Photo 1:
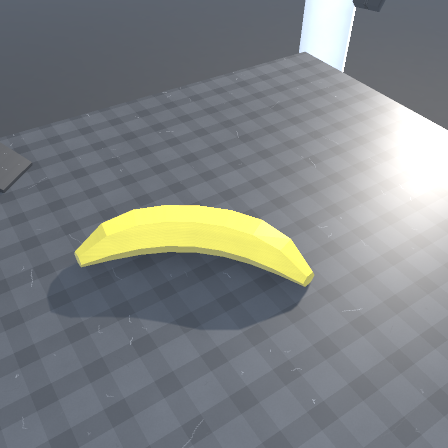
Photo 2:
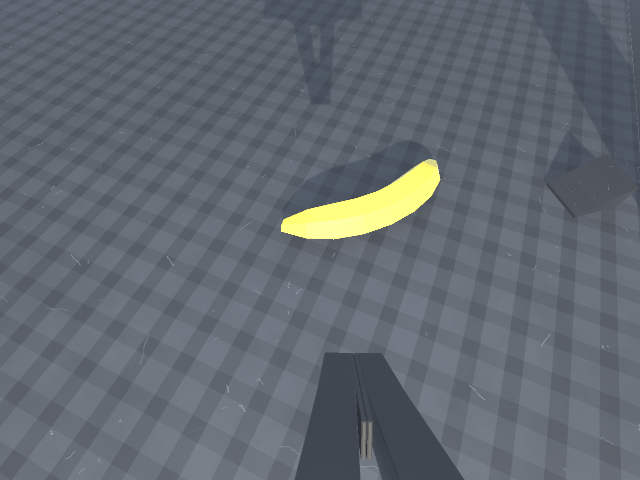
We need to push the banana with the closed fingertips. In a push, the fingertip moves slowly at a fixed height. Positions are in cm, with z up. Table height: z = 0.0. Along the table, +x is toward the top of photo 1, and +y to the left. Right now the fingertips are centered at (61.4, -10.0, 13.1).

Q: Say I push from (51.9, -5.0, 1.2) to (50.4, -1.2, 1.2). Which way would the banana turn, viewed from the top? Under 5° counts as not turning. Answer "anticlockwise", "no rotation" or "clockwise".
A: clockwise
